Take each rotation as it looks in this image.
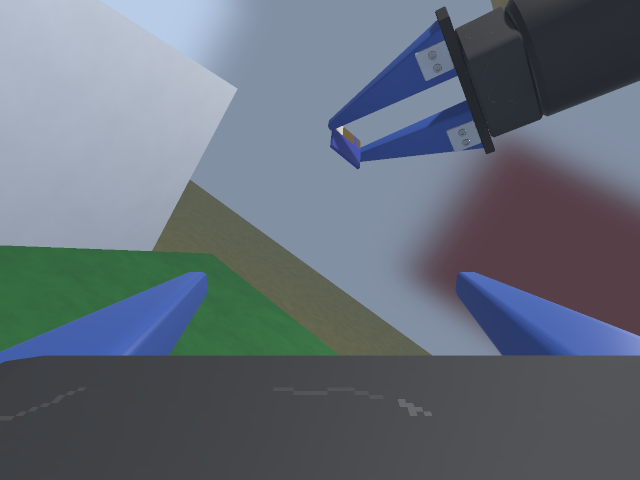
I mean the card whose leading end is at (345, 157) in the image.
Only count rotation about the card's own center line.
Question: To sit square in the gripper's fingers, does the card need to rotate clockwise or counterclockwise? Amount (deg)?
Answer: 19 degrees clockwise
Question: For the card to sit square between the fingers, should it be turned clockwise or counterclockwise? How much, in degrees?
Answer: 19 degrees clockwise
